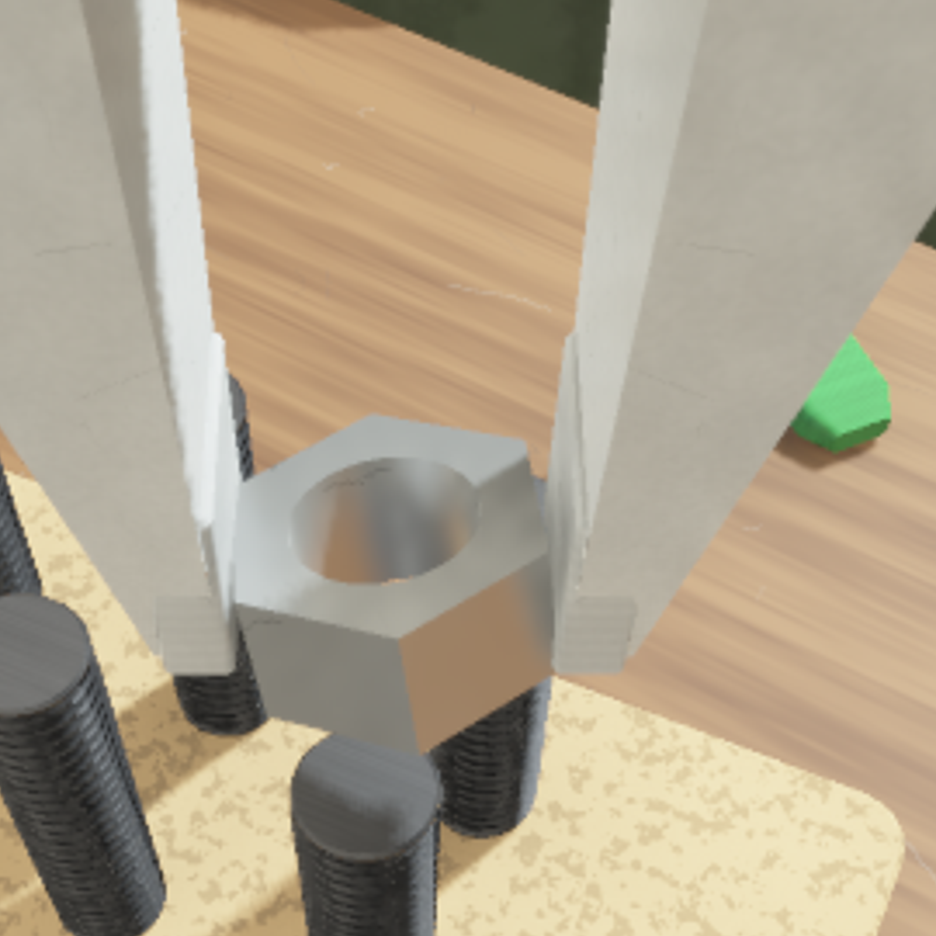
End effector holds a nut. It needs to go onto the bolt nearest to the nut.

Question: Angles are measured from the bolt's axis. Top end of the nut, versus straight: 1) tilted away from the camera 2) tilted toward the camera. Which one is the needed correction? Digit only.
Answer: 2

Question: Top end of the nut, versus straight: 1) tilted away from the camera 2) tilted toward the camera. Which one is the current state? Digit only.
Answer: 1

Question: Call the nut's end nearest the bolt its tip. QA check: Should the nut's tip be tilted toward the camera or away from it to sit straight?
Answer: The tip should be tilted 13° away from the camera.

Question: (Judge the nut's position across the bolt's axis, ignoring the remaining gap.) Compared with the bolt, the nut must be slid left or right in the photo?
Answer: Left

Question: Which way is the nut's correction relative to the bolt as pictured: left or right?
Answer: Left

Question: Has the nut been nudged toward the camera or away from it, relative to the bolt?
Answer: Away from it

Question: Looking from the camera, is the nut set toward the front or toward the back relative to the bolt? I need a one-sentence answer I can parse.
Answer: It is set toward the back.

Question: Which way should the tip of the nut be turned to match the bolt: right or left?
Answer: Left

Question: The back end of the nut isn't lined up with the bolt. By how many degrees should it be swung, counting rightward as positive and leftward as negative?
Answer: +7°
